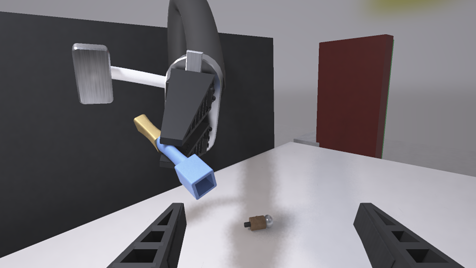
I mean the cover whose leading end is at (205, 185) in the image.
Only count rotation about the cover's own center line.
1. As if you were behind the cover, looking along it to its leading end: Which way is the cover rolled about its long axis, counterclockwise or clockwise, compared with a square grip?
Clockwise
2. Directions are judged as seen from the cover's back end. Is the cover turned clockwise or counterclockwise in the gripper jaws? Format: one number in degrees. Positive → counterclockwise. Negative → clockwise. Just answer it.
-19.6
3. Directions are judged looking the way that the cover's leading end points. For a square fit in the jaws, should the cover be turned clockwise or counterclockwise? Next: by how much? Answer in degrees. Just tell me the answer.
Counterclockwise, 19.6 degrees
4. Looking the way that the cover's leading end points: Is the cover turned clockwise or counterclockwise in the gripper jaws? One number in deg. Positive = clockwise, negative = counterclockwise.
19.6
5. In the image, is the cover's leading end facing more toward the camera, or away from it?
Toward
